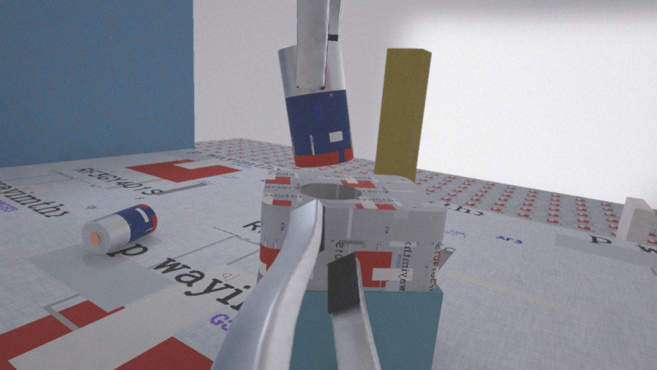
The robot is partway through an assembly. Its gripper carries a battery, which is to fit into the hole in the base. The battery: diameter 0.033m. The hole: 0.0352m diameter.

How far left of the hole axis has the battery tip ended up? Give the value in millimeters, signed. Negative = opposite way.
4.3

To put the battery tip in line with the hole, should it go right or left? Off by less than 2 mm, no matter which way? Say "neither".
right

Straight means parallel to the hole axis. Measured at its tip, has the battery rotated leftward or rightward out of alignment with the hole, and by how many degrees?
Rightward, 12°

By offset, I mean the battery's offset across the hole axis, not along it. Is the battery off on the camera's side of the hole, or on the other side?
the other side

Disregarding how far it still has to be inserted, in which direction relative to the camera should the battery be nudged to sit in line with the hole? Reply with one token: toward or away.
toward
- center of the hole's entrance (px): [330, 190]
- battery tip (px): [324, 161]
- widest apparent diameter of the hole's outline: 63 px
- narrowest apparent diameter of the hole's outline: 16 px
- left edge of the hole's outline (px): [298, 188]
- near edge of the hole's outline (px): [329, 199]
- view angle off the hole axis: 75°
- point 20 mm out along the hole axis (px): [332, 155]
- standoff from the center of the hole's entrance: 15.1 mm
